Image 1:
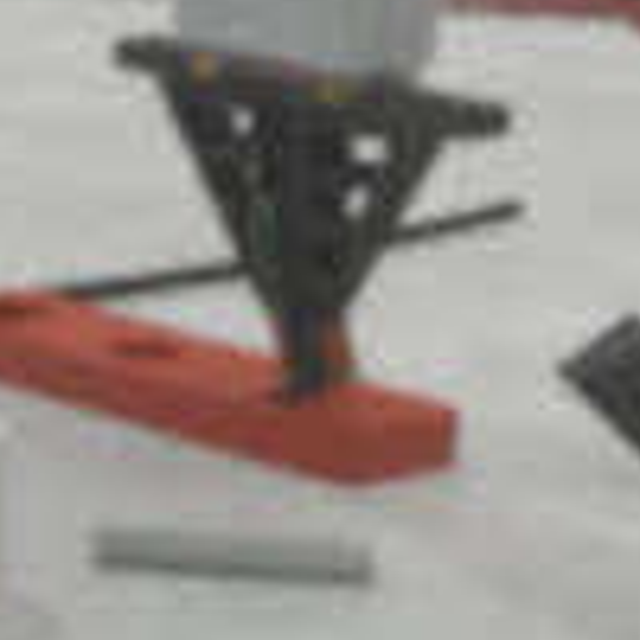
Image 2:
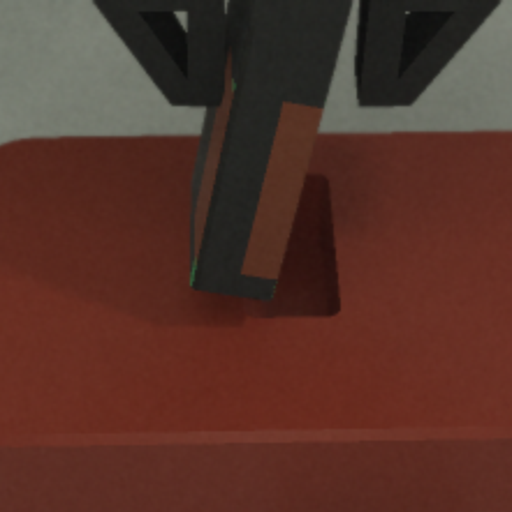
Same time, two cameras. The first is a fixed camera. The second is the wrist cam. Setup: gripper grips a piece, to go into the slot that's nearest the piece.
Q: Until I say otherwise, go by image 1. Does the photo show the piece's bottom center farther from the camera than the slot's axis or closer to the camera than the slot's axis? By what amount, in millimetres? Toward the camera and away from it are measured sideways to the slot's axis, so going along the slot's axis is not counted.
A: closer, 2 mm
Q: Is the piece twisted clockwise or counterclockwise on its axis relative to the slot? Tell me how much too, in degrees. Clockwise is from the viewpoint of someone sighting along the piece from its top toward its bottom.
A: clockwise, 1°
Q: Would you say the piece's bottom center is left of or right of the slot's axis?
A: right
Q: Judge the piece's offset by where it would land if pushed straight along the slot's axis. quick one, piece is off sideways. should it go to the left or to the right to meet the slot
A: to the left
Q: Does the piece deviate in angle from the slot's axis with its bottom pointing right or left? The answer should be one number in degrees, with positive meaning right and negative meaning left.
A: +16
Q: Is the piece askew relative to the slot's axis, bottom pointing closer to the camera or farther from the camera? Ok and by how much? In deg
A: 0°
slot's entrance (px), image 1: (296, 393)
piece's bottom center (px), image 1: (322, 386)
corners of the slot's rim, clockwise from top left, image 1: (252, 394), (311, 383), (340, 391), (281, 403)
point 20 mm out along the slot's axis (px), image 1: (303, 295)
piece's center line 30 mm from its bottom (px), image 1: (291, 241)
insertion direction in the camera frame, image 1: [-0.07, 0.98, 0.18]
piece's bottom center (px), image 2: (229, 241)
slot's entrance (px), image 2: (287, 242)
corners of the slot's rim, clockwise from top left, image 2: (238, 174), (328, 173), (341, 316), (243, 318)
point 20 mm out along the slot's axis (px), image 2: (299, 41)
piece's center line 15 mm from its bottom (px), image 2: (268, 74)
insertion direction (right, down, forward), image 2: [0.00, 0.53, 0.85]
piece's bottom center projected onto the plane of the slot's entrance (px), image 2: (229, 260)
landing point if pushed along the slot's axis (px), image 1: (322, 396)
